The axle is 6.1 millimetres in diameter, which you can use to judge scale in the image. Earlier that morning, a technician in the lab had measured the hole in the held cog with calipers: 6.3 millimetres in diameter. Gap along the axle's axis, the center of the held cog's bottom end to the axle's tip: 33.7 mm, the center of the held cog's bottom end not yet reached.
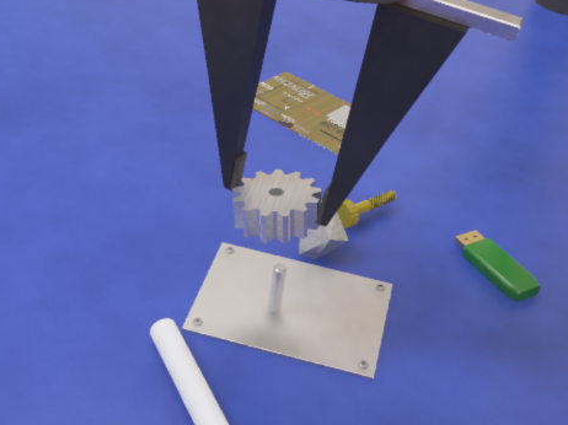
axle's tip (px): (280, 266)
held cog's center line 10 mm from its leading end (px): (276, 198)
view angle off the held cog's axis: 56.6°
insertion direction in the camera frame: [-0.11, 0.81, 0.57]
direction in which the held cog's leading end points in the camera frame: [0.02, 0.85, 0.52]
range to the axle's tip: 41.6 cm
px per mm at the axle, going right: 2.3
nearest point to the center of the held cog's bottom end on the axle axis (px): (290, 205)
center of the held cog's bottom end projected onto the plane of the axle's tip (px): (267, 280)
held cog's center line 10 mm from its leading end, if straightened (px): (280, 199)
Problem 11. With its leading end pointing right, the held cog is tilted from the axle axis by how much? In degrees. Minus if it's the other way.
8.2
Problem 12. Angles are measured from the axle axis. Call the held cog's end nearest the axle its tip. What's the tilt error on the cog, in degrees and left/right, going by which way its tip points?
8.2° right
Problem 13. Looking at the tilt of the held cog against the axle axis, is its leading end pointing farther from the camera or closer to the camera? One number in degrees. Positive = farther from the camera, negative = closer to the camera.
-2.6
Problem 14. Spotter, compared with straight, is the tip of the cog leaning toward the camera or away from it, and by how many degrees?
Toward the camera, 2.6°
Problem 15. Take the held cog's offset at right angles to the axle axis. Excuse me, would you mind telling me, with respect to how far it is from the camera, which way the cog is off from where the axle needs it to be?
Too near the camera
